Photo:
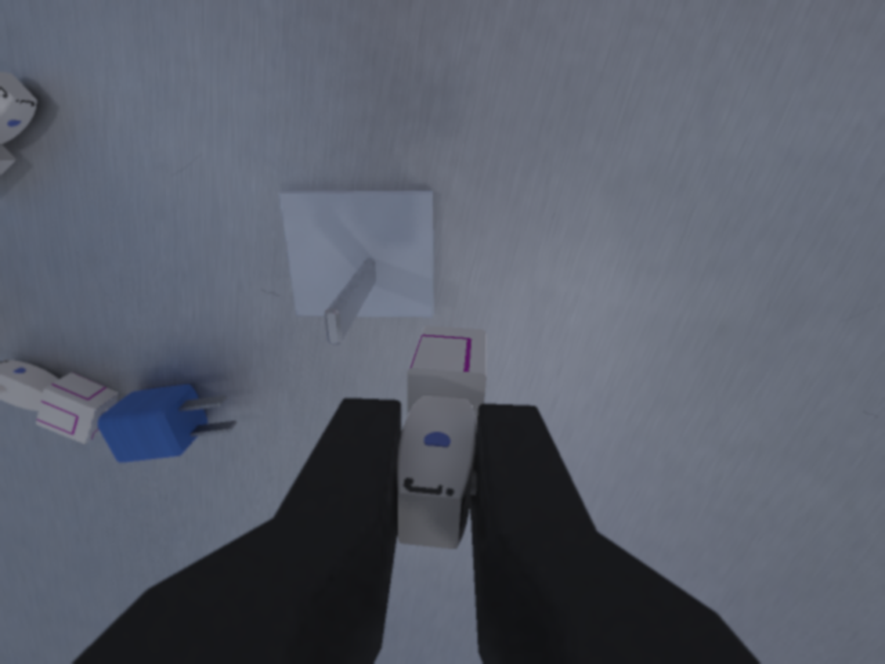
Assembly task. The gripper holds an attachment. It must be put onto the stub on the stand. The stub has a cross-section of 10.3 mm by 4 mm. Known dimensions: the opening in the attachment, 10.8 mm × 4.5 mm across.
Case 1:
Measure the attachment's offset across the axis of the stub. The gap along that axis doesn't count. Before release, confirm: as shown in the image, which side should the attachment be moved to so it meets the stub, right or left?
Left

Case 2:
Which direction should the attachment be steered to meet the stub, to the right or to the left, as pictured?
It should be steered to the left.

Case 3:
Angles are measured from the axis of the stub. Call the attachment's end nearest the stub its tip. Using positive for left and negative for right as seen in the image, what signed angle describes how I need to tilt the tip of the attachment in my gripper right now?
4°

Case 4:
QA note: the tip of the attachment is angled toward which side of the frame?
Right

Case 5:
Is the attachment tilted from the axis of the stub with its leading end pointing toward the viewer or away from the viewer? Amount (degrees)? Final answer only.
toward, 1°

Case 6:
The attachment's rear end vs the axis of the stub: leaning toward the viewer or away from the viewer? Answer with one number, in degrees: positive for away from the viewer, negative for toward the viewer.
1
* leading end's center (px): [452, 367]
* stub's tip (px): [332, 328]
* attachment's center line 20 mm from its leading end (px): [444, 416]
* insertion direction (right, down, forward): [0.02, -0.39, 0.92]
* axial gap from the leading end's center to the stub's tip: 10 mm
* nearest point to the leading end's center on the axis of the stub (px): [321, 345]
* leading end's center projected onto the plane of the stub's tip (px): [452, 349]
